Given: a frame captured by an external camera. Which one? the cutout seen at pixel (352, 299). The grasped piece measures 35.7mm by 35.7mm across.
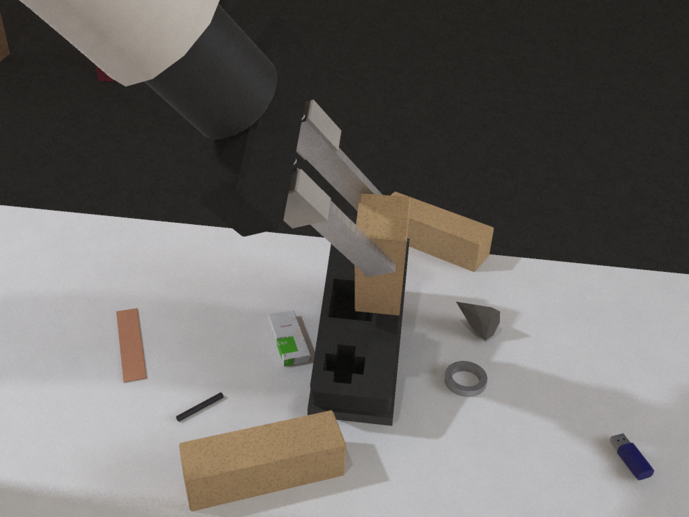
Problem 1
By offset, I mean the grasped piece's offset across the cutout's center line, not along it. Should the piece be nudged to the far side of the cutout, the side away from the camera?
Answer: Yes
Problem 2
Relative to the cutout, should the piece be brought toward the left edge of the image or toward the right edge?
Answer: It should be brought toward the left edge.
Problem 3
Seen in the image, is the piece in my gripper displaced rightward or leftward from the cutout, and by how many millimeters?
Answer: Rightward, 22 mm
